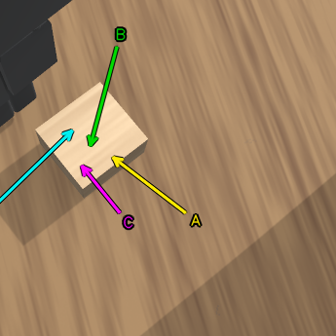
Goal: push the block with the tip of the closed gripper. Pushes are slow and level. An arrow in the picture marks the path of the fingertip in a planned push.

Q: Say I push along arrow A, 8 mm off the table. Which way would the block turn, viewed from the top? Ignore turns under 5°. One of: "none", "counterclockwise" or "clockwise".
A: none
